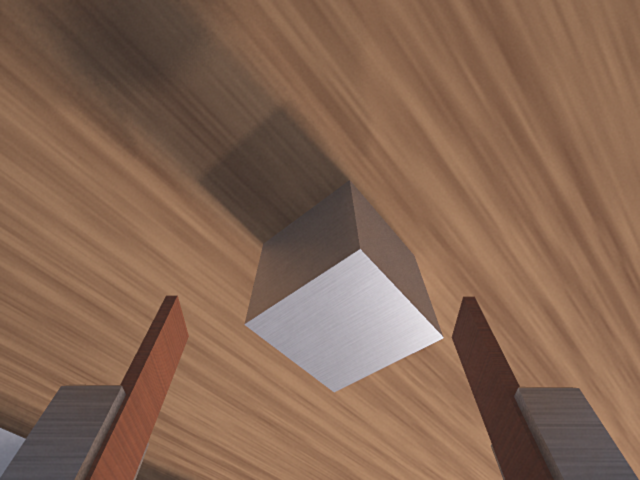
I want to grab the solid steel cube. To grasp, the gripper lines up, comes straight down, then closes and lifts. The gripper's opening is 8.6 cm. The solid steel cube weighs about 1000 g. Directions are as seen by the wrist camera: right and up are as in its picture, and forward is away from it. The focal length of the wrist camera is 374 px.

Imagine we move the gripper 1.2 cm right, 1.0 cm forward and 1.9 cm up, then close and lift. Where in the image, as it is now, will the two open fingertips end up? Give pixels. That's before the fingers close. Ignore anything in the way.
(228, 253) and (479, 254)

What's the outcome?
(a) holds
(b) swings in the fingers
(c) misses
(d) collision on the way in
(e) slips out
e
